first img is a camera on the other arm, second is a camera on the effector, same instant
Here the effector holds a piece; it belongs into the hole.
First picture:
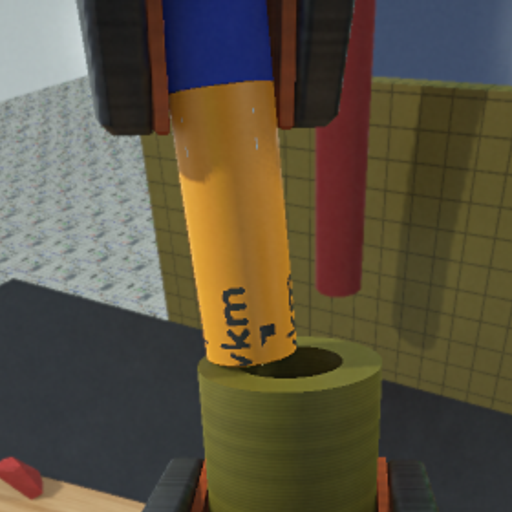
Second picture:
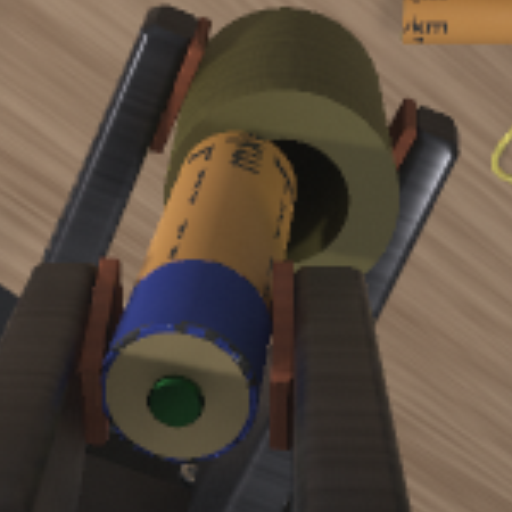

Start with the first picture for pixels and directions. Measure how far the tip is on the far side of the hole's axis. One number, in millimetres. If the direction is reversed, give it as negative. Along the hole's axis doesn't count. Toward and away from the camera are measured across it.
1.1
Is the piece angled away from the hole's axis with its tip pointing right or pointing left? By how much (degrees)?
4 degrees right
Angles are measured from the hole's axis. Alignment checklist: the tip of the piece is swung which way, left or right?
right
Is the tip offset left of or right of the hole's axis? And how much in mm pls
5.8 mm left
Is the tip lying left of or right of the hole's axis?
left
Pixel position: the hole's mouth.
[289, 361]
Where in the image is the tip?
[252, 353]
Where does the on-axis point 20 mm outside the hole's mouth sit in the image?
[286, 226]
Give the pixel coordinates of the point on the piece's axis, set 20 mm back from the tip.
[236, 219]
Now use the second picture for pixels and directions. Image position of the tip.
[237, 186]
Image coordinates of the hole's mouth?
[280, 203]
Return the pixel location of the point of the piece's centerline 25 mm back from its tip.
[211, 275]
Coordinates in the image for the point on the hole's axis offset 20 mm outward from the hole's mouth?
[279, 276]
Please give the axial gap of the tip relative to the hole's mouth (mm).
1.1
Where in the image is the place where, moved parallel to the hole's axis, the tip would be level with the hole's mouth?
[237, 182]
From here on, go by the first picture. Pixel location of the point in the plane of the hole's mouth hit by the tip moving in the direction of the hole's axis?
[252, 360]
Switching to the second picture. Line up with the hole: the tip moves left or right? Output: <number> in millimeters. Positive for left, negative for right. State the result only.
-5.4
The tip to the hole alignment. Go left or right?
right
